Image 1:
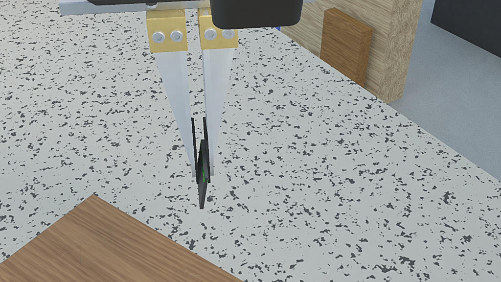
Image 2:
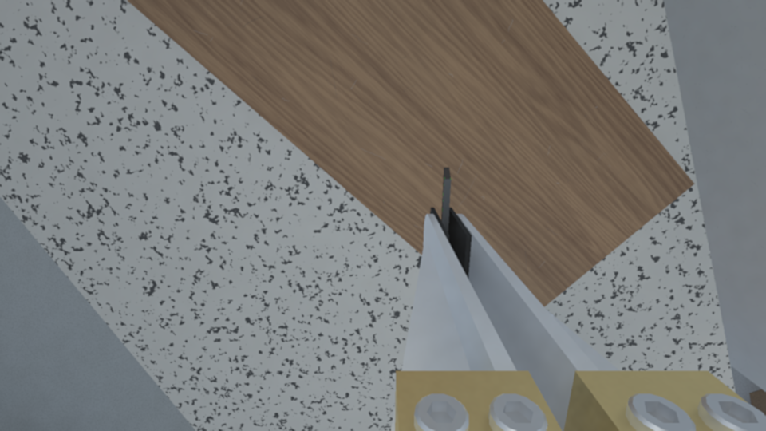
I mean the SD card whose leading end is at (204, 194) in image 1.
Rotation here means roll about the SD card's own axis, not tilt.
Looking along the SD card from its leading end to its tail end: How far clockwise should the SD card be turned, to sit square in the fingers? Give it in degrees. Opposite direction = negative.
-9.2
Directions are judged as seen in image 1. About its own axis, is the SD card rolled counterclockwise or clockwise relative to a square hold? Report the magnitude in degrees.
clockwise, 9.2°
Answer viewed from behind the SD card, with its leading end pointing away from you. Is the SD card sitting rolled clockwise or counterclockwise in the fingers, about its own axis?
counterclockwise
